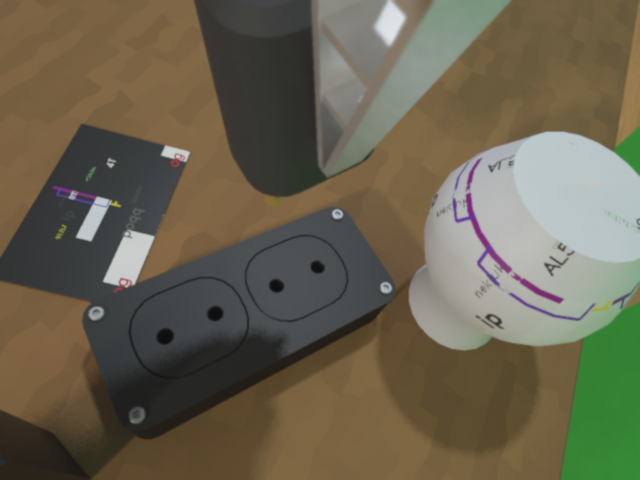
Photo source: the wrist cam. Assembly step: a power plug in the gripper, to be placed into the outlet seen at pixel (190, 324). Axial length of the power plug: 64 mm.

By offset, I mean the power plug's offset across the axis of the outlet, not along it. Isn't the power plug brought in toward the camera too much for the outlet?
No
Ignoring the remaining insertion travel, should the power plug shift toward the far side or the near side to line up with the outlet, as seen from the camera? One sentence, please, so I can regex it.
It should shift toward the near side.
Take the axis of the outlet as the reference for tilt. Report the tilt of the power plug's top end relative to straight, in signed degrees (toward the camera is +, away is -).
+2.5°
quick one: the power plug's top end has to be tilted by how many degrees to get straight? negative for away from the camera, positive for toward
-2.5°
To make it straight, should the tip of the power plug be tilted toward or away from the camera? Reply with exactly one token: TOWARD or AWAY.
TOWARD
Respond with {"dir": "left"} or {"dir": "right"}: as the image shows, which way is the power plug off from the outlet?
{"dir": "right"}
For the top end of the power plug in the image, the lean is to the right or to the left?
left
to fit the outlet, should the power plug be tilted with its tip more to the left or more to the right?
left
